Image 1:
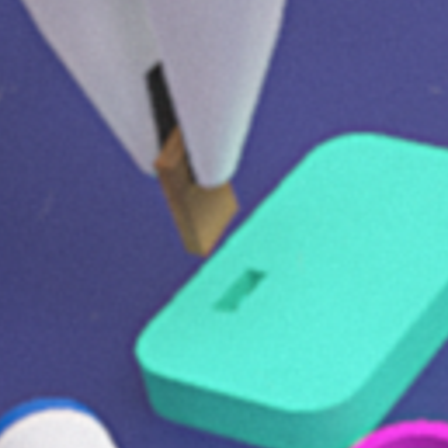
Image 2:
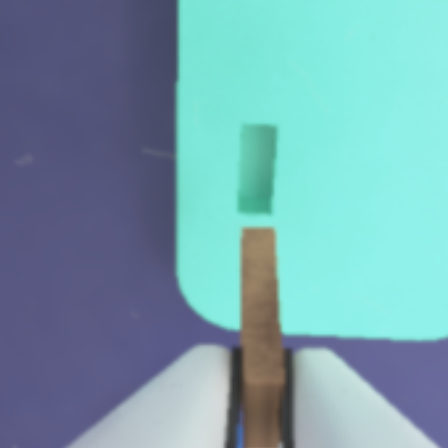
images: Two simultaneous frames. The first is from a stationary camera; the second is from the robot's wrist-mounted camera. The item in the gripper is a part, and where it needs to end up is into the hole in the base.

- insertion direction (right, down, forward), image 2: [0.00, -0.58, 0.81]
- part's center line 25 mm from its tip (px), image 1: [182, 149]
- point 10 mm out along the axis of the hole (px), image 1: [231, 254]
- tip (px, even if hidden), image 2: [256, 263]
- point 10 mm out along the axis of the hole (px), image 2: [256, 200]
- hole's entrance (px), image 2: [256, 170]
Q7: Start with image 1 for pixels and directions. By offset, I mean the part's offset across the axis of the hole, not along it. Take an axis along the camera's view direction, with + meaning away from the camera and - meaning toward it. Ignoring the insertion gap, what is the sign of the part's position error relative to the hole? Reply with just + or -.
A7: -
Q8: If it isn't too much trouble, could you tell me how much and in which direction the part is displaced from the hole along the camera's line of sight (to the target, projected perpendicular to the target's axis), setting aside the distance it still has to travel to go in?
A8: 4.0 mm toward the camera
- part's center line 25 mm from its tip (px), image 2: [261, 399]
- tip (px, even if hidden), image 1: [213, 231]
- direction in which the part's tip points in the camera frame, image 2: [-0.03, -0.74, 0.68]
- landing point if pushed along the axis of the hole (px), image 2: [258, 198]
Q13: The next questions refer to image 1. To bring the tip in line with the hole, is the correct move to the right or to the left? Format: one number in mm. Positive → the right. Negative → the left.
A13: 2.8
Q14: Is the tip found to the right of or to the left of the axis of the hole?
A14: left
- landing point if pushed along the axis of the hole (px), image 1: [229, 304]
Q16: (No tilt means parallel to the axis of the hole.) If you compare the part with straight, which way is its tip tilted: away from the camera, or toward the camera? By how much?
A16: Away from the camera, 11 degrees
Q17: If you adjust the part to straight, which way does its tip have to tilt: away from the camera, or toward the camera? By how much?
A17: Toward the camera, 11 degrees
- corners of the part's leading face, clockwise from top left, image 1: [220, 206], [235, 210], [205, 256], [190, 252]
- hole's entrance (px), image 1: [240, 290]
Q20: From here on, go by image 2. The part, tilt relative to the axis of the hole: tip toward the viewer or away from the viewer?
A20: toward
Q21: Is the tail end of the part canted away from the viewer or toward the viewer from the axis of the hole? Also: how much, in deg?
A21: away, 12 degrees
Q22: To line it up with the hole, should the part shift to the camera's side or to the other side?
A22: the camera's side
